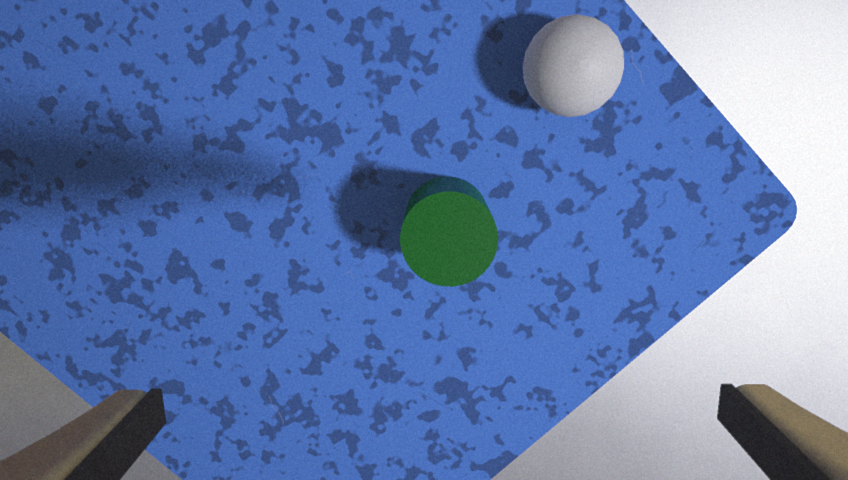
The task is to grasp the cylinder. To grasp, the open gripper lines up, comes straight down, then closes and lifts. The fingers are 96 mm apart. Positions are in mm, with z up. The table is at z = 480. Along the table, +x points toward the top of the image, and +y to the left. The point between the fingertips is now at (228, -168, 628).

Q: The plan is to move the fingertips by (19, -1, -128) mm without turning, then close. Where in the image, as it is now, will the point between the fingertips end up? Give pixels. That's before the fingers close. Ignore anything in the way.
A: (440, 185)

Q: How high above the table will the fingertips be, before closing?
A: 20 mm

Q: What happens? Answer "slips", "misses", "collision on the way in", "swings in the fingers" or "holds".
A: slips

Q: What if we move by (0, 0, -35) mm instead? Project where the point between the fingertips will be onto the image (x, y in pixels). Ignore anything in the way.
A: (437, 325)

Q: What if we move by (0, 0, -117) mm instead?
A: (436, 240)

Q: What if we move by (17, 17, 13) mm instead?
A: (325, 343)
